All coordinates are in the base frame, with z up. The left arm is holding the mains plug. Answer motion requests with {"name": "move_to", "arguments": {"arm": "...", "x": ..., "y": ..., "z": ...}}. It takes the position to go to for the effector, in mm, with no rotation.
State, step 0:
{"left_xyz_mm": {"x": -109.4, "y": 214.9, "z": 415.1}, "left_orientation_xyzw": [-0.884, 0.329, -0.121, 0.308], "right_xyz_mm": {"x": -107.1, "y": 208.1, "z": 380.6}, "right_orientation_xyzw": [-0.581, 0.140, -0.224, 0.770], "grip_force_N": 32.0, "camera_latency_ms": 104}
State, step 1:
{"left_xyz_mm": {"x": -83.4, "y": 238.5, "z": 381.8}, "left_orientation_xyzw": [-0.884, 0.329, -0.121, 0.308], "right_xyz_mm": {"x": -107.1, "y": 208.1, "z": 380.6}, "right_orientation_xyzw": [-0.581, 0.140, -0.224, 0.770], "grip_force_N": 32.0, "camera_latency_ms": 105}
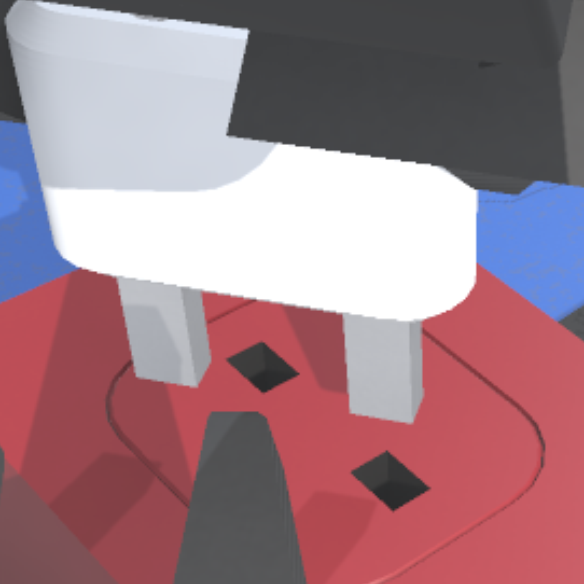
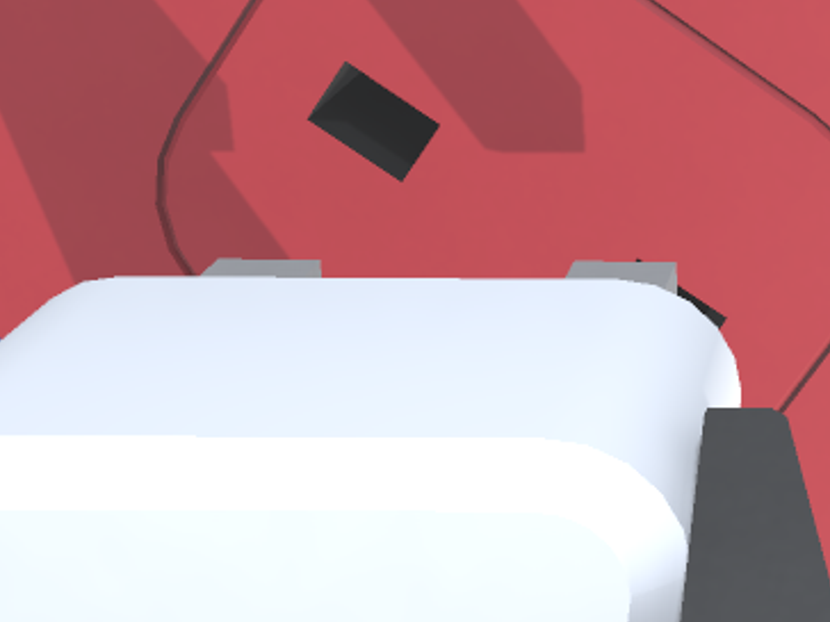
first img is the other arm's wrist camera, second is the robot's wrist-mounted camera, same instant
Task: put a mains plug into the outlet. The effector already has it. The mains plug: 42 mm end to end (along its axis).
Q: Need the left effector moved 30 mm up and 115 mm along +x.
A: {"name": "move_to", "arguments": {"arm": "left", "x": 31.6, "y": 238.5, "z": 411.8}}
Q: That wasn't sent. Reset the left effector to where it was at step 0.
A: {"name": "move_to", "arguments": {"arm": "left", "x": -109.4, "y": 214.9, "z": 415.1}}
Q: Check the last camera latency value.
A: 105 ms
